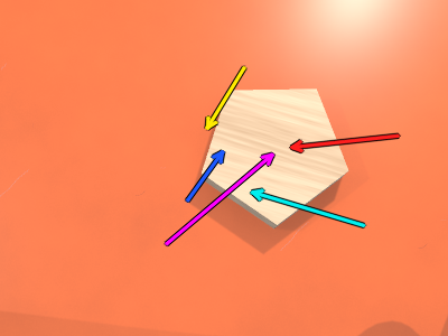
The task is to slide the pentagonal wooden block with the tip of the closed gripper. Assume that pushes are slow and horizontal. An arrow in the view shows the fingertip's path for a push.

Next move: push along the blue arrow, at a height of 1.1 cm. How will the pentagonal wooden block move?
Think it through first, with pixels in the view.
The push goes from (187, 200) to (222, 152).
In the view, it goes mostly up.
The center of mass is at (272, 152).
The push's line passes left of the center of mass.
Pushing up, left of the center of mass, turns it clockwise.
Answer: It slides, and turns clockwise by about 20° (seen from above).
